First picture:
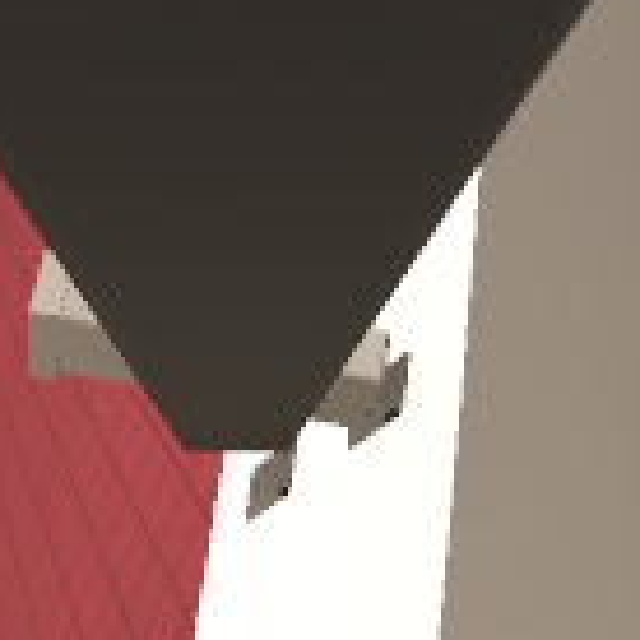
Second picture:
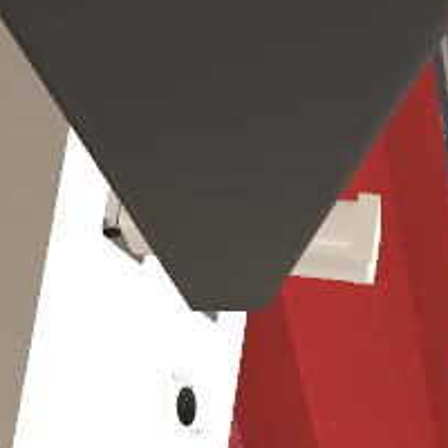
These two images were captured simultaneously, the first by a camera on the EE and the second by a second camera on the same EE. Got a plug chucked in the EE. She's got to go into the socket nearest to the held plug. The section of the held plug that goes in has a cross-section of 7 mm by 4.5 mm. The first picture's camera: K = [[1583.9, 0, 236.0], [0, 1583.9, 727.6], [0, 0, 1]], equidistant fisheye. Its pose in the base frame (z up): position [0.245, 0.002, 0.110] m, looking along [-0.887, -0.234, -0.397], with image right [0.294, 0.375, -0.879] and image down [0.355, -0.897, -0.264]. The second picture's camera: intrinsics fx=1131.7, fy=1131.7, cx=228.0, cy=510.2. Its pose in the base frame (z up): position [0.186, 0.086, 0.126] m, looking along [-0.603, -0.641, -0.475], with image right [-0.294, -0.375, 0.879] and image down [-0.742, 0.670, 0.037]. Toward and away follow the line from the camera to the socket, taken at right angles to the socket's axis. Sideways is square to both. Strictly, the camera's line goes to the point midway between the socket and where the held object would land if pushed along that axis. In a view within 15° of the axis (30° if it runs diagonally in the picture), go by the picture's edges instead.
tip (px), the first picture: (377, 382)
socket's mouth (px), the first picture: (377, 401)
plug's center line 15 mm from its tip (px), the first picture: (163, 338)
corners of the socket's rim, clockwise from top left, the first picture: (353, 391), (411, 348), (404, 412), (345, 453)
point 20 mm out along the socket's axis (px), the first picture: (120, 299)
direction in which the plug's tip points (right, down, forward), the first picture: [0.98, 0.19, 0.07]
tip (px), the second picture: (126, 217)
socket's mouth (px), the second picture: (126, 226)
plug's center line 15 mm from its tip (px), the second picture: (281, 232)
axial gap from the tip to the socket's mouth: 1.3 mm
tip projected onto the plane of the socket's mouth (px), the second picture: (115, 218)
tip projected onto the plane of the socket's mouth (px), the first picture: (393, 388)
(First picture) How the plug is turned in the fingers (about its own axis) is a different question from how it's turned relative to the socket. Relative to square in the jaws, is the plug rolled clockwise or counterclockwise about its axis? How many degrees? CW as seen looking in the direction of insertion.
counterclockwise, 3 degrees
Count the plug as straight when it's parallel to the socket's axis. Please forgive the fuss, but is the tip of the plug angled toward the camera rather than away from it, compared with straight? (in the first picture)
Yes
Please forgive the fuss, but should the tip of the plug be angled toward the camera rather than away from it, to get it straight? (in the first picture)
No
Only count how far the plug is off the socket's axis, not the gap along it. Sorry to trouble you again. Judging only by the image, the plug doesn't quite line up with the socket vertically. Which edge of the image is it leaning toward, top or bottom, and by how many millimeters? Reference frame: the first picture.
Top, 1.3 mm
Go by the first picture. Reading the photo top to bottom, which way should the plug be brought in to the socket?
Toward the bottom
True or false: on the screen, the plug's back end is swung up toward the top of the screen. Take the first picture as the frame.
False
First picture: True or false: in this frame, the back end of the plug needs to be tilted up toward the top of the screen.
True
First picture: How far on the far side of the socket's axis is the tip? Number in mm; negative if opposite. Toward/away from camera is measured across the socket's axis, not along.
-1.5
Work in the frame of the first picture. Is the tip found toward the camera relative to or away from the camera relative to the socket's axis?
toward
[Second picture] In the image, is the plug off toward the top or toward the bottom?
Top
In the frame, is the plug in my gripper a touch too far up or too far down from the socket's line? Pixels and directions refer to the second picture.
up
